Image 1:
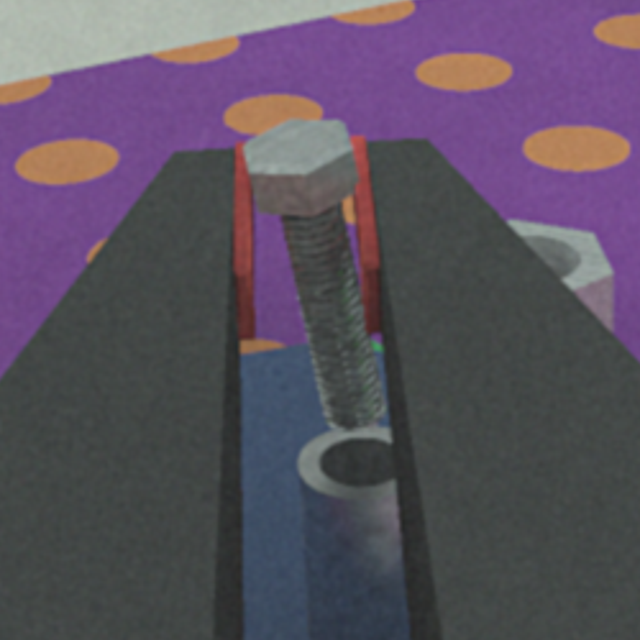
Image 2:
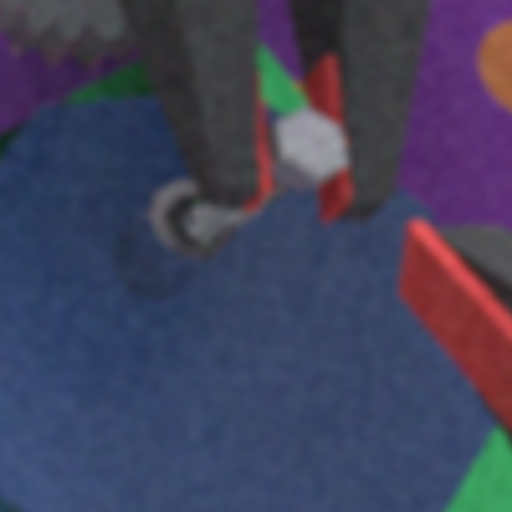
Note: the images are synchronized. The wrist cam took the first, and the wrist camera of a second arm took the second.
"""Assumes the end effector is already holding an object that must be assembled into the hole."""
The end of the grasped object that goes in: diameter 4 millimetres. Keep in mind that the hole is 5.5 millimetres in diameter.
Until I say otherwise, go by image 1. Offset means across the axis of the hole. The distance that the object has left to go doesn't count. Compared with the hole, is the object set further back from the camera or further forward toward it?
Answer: Further back
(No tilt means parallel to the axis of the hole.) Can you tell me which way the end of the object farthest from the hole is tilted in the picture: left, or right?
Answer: Left
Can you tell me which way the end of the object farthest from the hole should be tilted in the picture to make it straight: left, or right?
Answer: Right
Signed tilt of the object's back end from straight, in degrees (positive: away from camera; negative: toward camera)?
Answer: -2°
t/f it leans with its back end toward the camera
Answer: true
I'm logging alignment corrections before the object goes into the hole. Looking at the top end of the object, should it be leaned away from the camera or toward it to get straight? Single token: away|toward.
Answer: away
